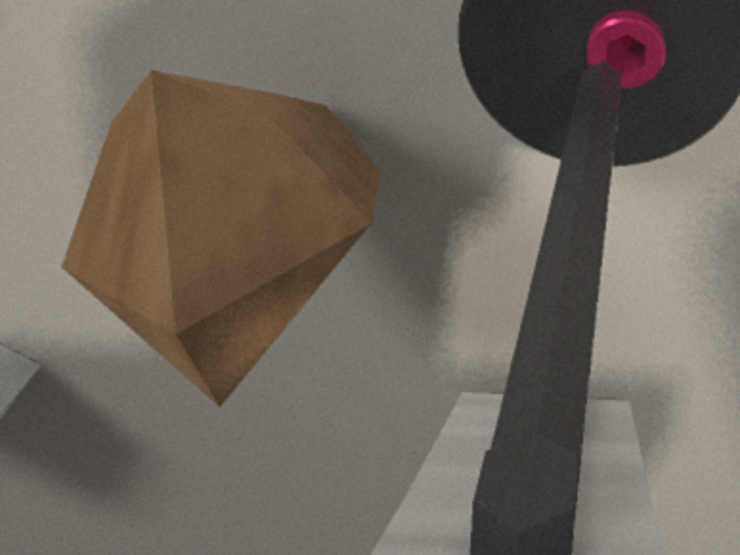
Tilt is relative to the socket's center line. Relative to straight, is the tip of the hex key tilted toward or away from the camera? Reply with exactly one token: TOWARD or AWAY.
AWAY

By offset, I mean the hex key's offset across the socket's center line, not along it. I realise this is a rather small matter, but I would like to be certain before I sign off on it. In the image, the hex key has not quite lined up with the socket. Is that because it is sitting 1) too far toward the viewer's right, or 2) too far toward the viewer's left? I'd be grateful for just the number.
2

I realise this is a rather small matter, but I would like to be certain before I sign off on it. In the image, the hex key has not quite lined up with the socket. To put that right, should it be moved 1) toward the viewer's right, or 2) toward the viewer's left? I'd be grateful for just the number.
1

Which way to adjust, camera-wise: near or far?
Near.

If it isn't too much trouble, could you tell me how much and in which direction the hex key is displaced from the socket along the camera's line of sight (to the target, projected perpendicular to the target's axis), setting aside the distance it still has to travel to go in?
0.9 mm away from the camera

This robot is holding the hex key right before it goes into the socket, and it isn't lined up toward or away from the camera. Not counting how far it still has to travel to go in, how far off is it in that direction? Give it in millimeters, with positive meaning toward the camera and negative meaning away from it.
-0.9 mm
